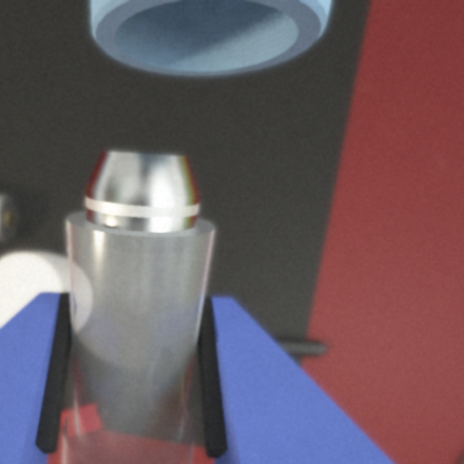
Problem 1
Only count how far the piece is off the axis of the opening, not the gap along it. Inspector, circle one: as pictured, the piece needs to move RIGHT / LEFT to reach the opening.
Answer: Right

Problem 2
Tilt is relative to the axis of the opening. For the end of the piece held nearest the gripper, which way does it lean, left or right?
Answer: left

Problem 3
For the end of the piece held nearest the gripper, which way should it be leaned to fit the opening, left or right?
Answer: right

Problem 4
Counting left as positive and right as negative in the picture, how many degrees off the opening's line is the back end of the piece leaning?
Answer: 1.7°

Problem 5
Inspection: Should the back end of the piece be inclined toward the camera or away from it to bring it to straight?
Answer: The back end should be inclined 5.0° toward the camera.

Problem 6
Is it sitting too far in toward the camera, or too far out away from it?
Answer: Too far out away from it

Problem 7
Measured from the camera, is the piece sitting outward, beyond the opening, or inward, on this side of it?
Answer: Outward
